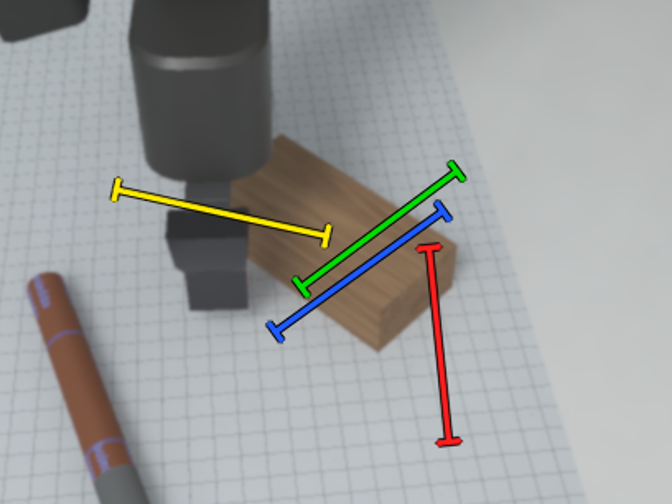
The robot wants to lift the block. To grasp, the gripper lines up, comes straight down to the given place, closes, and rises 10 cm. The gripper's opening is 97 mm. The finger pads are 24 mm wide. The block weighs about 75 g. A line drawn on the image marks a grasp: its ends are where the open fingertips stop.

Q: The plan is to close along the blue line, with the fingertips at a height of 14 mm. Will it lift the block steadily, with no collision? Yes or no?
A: Yes
